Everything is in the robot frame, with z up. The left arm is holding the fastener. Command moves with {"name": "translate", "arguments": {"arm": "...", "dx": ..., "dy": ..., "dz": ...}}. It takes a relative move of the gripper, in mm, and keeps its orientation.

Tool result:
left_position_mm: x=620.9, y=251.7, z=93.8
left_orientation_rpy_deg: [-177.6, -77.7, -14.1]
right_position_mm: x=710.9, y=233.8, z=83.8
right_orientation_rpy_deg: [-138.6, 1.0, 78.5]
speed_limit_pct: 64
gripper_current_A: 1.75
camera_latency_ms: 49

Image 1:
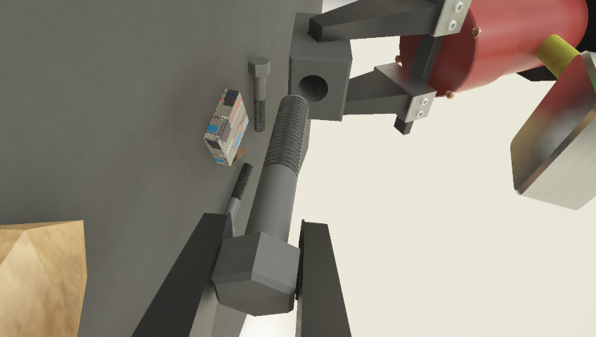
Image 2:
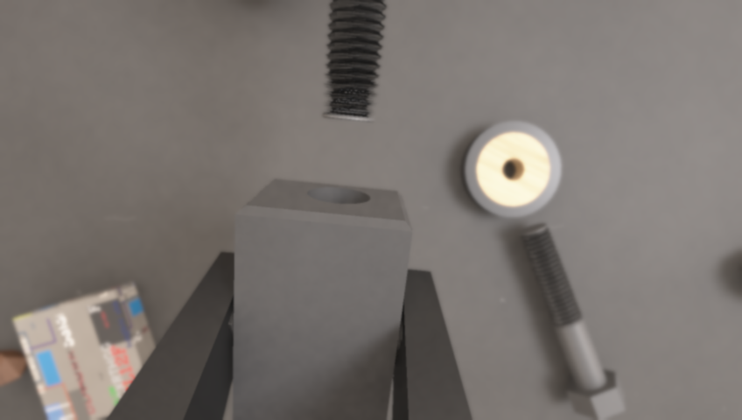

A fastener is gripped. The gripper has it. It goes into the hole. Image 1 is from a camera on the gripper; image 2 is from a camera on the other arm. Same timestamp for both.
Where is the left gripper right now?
x=620.9, y=251.7, z=93.8
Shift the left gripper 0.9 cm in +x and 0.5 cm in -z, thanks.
{"name": "translate", "arguments": {"arm": "left", "dx": 9.0, "dy": 0.0, "dz": -5.0}}
